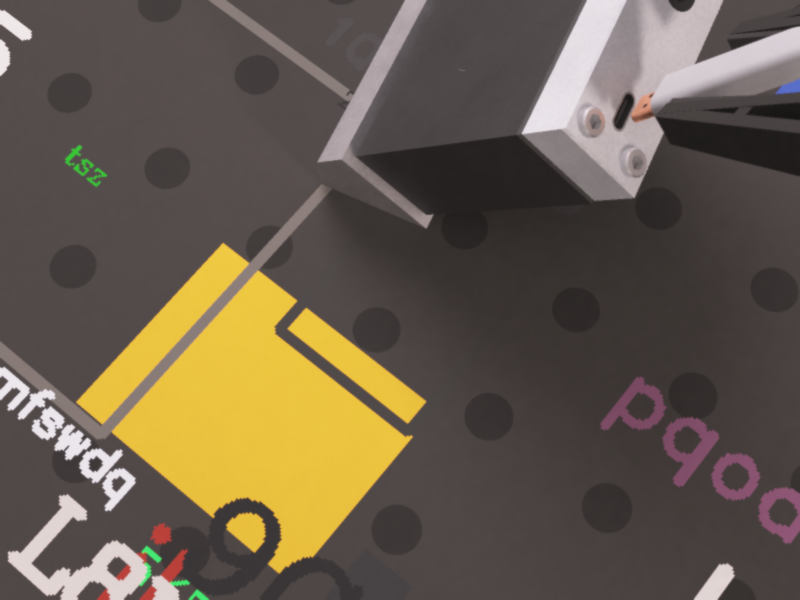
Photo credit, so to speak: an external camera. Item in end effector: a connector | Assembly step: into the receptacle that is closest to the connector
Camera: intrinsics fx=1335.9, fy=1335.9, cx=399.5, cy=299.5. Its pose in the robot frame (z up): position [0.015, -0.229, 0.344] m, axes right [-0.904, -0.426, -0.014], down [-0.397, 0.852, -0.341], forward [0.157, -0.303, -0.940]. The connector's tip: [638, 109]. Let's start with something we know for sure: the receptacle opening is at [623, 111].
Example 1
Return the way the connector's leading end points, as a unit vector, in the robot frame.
[0.65, 0.22, -0.73]

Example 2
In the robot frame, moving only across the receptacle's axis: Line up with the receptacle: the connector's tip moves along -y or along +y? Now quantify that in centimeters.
0.00 cm

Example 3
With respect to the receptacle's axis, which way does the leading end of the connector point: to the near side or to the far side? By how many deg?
near side, 8°

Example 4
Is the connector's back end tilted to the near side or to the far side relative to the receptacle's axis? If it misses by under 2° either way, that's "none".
far side

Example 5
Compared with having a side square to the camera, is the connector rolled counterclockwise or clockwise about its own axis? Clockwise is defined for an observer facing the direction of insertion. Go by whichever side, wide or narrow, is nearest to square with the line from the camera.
counterclockwise

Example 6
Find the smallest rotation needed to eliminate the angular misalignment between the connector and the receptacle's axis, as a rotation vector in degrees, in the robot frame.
[-10, 0, -9]

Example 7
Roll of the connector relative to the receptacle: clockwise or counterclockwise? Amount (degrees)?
clockwise, 15°

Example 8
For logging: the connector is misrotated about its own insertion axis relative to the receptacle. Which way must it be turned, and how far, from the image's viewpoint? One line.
counterclockwise 15 degrees
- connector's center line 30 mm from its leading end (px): [758, 67]
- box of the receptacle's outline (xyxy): [613, 93, 633, 129]
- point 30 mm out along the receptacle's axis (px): [732, 96]
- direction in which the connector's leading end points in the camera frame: [-0.67, 0.18, 0.72]
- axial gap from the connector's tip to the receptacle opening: 0.43 cm
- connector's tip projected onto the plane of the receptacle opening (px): [624, 111]
